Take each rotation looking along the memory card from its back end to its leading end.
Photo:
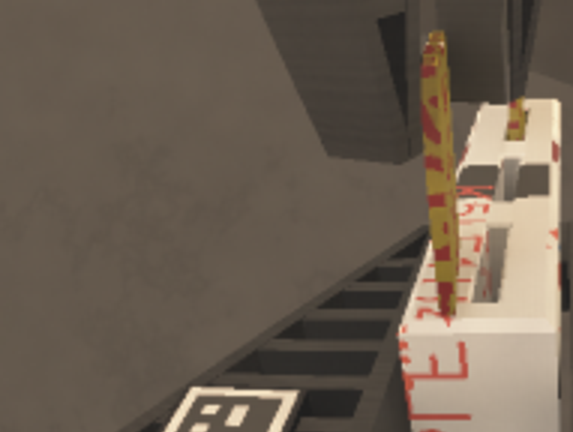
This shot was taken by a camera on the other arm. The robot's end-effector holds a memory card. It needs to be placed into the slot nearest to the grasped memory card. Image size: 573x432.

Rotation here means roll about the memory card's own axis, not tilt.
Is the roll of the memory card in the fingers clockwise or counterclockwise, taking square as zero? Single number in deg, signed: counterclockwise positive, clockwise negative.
+27.5
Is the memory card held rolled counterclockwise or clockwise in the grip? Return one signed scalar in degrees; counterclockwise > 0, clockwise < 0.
+27.5
